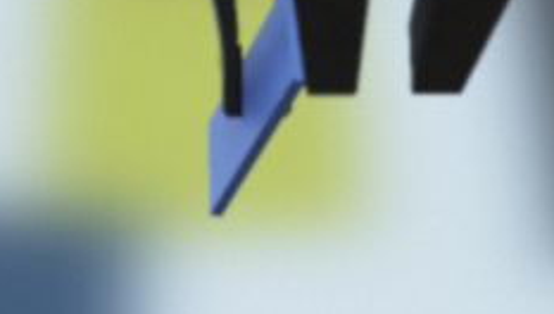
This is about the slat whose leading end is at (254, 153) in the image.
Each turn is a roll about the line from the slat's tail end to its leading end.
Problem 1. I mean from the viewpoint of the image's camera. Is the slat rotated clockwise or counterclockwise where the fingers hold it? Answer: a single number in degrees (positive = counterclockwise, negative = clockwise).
-17
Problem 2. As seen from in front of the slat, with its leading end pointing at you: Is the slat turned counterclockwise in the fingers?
no
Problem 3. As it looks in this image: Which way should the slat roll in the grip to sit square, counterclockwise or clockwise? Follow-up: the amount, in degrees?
counterclockwise, 17°
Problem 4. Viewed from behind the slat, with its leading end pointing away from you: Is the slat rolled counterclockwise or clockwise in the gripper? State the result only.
counterclockwise
